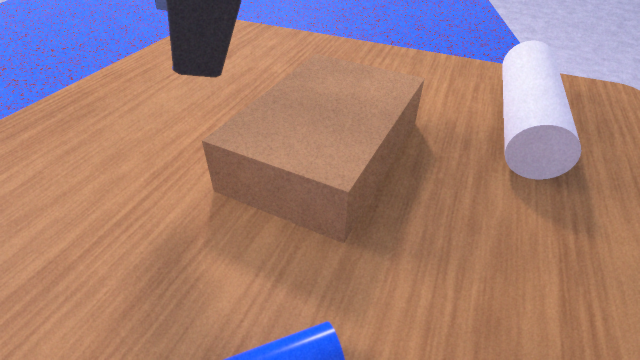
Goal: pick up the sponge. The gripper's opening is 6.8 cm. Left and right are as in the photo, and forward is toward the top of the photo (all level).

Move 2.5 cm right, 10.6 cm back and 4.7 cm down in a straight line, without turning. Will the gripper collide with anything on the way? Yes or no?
No
